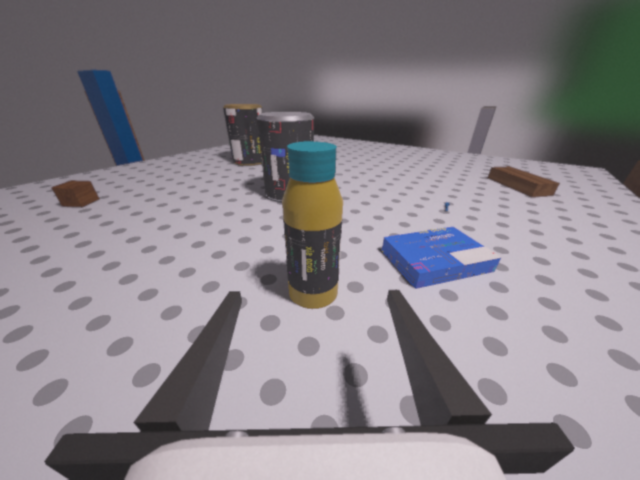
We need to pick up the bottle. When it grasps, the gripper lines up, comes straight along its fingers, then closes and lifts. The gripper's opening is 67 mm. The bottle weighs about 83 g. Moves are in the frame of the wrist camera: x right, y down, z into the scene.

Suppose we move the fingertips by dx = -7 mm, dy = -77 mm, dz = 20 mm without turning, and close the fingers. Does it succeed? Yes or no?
No

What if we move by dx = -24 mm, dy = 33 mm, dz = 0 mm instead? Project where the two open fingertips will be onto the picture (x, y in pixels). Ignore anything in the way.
(187, 367) and (334, 365)

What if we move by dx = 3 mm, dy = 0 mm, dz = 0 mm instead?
(248, 295) and (394, 293)

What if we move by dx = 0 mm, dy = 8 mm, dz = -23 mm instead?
(220, 331) and (404, 328)

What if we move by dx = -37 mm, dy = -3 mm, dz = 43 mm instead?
(205, 275) and (311, 274)
